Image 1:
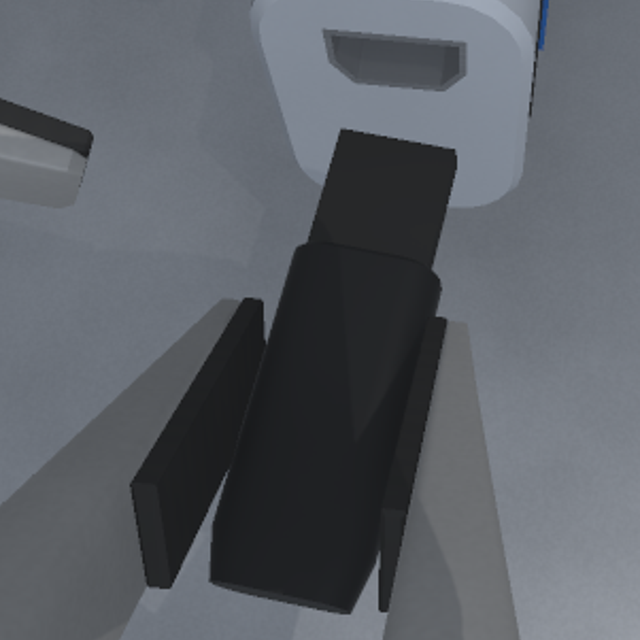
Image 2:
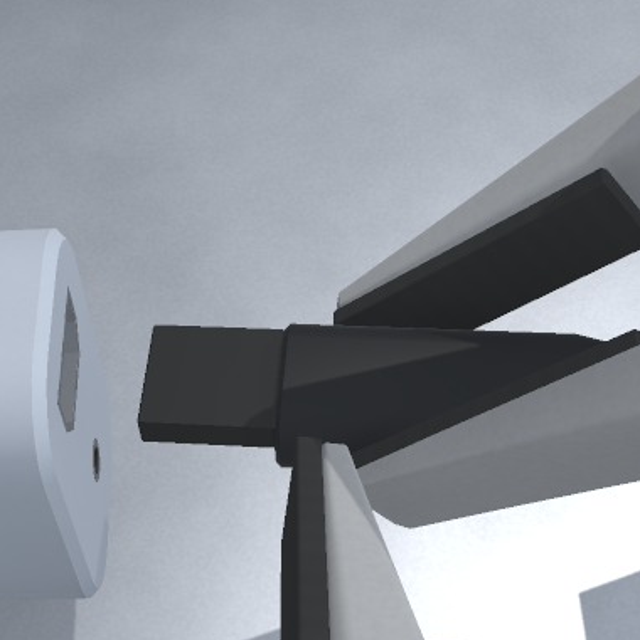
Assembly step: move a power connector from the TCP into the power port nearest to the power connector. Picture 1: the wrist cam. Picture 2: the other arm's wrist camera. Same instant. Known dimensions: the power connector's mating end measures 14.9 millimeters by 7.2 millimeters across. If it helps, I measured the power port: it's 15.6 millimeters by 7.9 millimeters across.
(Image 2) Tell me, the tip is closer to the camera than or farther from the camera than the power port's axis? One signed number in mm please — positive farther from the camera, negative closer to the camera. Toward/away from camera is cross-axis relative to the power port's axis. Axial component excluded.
6.0

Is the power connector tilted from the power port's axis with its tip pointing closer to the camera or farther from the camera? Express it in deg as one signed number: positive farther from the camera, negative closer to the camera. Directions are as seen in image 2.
4

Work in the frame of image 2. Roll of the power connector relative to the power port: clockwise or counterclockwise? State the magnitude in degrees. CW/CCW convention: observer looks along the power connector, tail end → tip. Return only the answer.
0°

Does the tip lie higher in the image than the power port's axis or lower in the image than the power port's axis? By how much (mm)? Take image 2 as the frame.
lower, 3.0 mm

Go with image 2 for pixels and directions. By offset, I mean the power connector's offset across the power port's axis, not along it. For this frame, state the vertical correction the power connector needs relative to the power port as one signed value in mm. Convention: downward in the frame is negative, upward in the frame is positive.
+3.0 mm
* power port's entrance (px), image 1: [396, 62]
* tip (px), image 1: [400, 154]
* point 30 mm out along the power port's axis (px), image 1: [363, 279]
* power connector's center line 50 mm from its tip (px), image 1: [299, 530]
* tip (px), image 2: [148, 389]
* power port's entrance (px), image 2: [69, 367]
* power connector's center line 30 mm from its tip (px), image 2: [389, 399]
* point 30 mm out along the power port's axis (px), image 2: [318, 358]
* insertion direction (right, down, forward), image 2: [-1.00, 0.02, 0.08]
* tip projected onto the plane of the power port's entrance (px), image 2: [79, 391]
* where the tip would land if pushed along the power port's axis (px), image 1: [409, 96]

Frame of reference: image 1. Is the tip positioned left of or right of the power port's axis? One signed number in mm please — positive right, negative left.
2.2

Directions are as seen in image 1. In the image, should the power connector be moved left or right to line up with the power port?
Left
